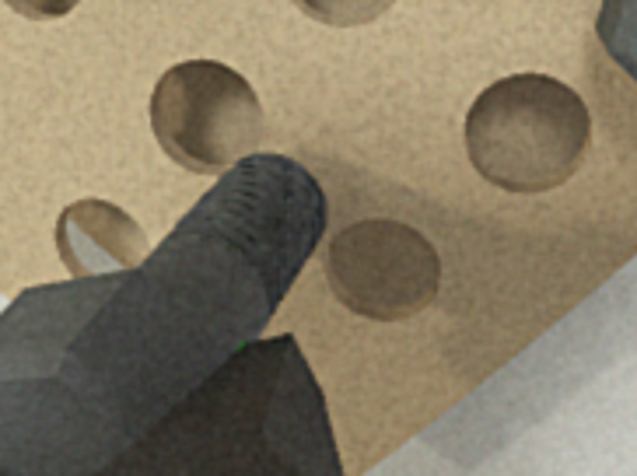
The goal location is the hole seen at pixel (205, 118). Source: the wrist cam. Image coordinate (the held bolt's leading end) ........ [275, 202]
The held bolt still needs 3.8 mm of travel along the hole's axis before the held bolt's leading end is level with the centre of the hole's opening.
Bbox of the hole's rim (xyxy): [149, 58, 264, 176]
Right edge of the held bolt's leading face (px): [325, 206]
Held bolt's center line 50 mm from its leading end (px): [91, 453]
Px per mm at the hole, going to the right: 6.7
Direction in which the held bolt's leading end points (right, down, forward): [0.10, -0.37, 0.92]
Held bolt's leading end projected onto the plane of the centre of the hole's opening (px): [281, 191]
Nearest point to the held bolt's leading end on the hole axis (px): [196, 128]
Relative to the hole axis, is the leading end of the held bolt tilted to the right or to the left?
Right
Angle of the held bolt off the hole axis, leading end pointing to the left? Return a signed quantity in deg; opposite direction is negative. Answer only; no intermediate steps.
-6
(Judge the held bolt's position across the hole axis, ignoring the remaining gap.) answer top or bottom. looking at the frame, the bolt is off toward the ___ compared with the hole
bottom
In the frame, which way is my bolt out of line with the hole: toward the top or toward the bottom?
bottom
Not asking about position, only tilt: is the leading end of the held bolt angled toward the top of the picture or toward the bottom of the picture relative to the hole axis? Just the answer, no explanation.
Up
